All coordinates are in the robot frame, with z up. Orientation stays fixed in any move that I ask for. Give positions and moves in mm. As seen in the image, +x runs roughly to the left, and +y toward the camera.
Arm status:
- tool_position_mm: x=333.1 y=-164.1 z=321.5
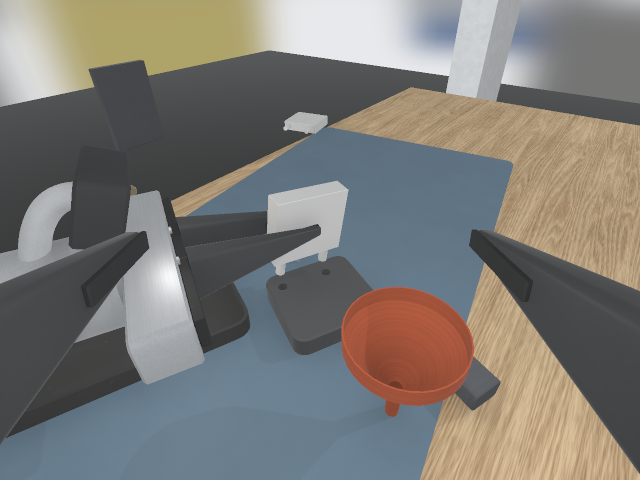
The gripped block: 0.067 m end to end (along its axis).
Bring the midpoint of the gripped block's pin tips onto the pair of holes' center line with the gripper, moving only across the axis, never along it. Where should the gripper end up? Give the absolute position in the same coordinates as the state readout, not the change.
x=331.2 y=-162.0 z=321.5

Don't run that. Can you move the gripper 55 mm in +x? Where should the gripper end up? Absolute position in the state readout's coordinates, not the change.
x=388.1 y=-164.1 z=321.5
